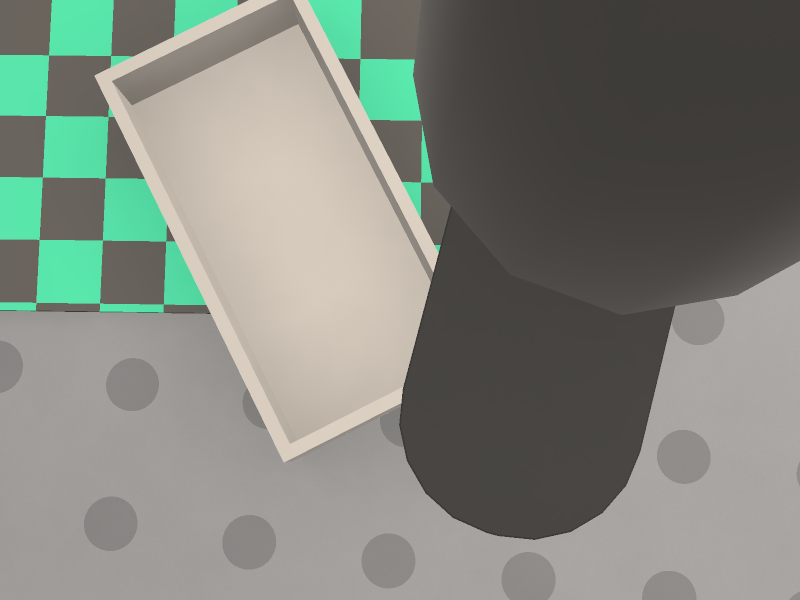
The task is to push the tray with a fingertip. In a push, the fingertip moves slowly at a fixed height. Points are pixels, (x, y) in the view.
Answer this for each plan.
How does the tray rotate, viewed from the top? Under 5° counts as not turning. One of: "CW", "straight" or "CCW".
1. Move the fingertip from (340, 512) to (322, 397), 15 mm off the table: straight
